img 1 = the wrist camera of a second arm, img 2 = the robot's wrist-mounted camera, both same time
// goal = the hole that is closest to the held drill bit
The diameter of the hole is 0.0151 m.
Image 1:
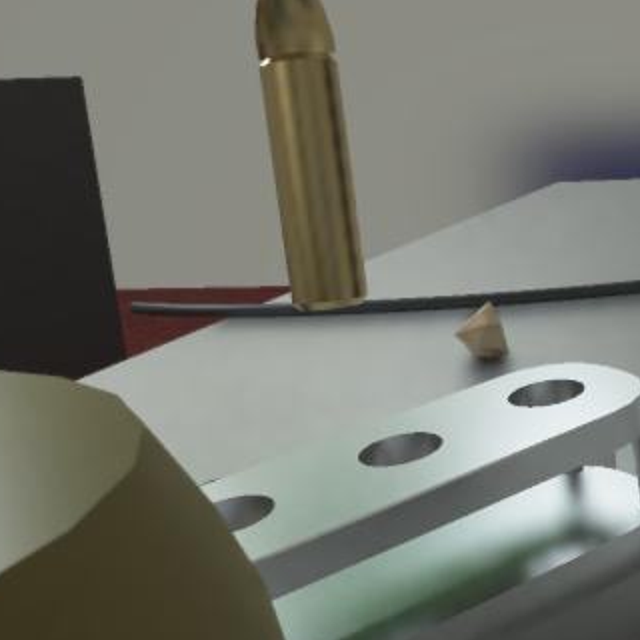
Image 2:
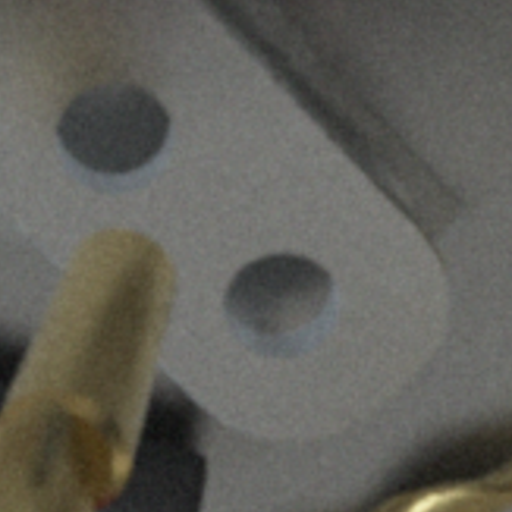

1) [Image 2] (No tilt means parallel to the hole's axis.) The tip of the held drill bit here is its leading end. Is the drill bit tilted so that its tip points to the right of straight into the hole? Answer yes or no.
yes
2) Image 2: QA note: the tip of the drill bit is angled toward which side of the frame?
Right
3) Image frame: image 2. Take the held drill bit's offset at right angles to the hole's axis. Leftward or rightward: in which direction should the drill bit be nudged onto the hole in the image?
Rightward
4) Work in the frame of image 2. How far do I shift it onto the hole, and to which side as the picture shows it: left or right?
1 mm to the right
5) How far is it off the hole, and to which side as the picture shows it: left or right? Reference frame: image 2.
1 mm to the left
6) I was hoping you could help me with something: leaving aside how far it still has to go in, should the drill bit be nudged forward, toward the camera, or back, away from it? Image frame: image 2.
forward
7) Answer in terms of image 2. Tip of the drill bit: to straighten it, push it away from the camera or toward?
Toward
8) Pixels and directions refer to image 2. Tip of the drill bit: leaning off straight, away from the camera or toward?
Away
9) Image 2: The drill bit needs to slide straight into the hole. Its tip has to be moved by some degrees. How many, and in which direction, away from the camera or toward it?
2 degrees, toward the camera.
